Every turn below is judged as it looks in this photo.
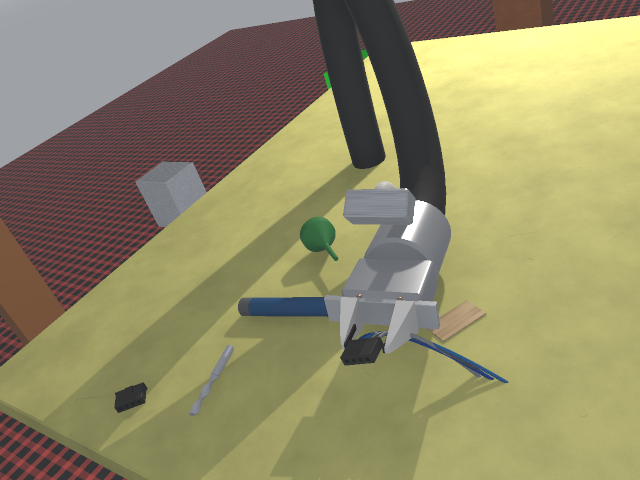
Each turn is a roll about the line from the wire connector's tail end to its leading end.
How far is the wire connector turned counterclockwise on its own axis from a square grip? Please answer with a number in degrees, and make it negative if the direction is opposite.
17
